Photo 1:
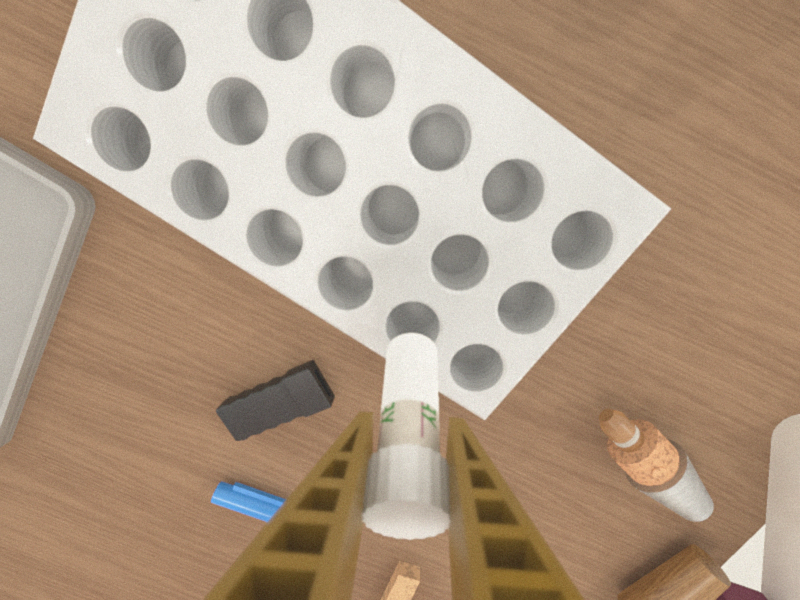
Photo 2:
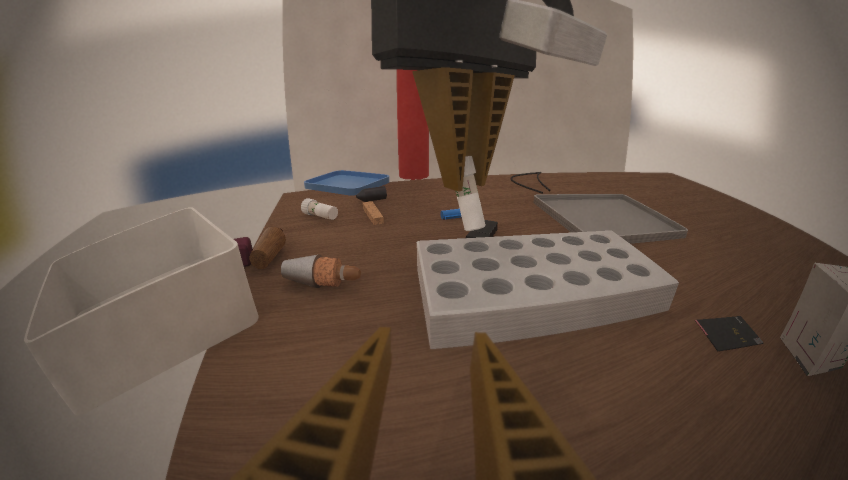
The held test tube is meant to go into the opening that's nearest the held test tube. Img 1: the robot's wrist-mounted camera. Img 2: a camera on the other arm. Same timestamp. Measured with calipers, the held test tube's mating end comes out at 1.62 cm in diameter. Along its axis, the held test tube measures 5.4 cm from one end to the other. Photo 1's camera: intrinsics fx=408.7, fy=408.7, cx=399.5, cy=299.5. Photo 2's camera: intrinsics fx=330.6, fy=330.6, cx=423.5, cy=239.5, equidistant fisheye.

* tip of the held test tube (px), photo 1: (411, 349)
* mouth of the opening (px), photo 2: (476, 245)
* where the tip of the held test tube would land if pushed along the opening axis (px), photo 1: (413, 332)
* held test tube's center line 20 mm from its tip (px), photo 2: (469, 202)
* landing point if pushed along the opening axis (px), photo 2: (474, 245)
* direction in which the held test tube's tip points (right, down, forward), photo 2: [0.24, 0.96, 0.14]
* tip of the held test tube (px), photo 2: (475, 228)
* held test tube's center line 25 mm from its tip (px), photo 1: (409, 413)
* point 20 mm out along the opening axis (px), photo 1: (410, 352)
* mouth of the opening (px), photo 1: (412, 328)

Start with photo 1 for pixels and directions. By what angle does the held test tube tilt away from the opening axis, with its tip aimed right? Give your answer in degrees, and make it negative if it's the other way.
-1

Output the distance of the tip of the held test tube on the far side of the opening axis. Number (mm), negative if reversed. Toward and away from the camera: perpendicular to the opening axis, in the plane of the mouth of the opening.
+1.8

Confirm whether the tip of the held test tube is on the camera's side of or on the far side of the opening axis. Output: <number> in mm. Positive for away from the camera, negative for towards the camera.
+1.8
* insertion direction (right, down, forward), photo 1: [0.06, -0.31, 0.95]

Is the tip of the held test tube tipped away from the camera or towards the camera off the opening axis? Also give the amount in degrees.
21° towards

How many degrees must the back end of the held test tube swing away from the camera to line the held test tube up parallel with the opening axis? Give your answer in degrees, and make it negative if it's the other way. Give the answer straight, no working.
-21
